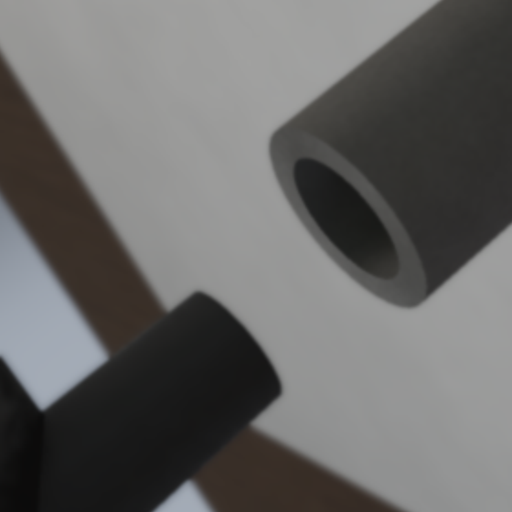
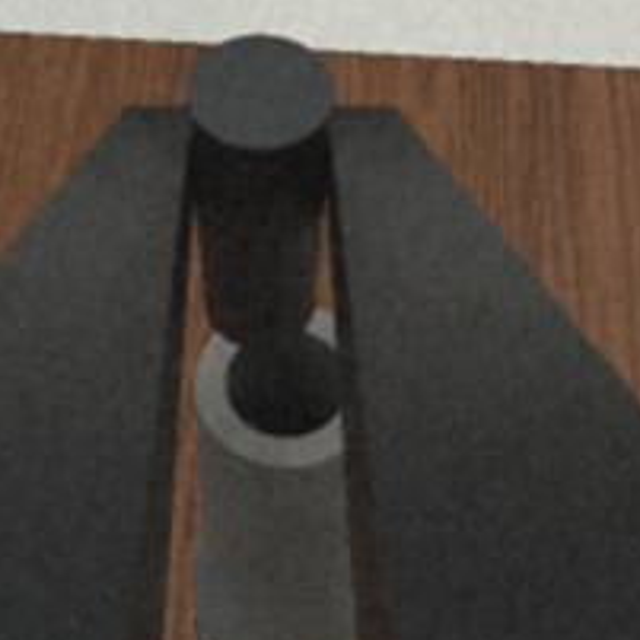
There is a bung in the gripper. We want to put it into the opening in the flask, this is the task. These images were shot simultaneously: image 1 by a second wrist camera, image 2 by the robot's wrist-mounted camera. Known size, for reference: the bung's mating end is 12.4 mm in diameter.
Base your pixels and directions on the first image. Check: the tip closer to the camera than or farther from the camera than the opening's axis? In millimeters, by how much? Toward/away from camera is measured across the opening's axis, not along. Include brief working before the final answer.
The first image: tip at (236, 344), opening at (345, 219)
The second image: tip at (260, 300), opening at (286, 382)
Let g be the gap along the axis, d the offset away from the first image's camera, and s the offset downward in the first image
s ≈ 2.2 mm
In the first image it looks 13.9 mm out along the axis: 0.94 g + 0.35 d = 13.9
In the second image it looks 8.0 mm out along the axis: 0.51 g + 0.79 d - 0.34 s = 8.0
Solving: g = 14.0 mm, d = 2.0 mm
=> Farther, 2.0 mm
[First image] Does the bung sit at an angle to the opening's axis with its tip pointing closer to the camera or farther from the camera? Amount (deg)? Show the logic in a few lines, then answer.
Tip at (236, 344)
20 mm back along its center line: (53, 499)
If it were straight, that would be at (53, 499)
The difference has a component of 0.0 px farther from the camera
At about 1.36 px/mm, that's 0.0 / 1.36 = 0.0 mm
Its rear end leans asin(0.0 / 20) = 0° that way
=> 0°
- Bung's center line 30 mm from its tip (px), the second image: (260, 115)
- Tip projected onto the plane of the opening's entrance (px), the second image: (260, 373)
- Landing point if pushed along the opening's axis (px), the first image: (355, 243)
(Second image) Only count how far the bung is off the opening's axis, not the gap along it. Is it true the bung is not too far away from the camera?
No
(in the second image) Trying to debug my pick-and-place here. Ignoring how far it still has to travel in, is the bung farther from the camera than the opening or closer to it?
Farther
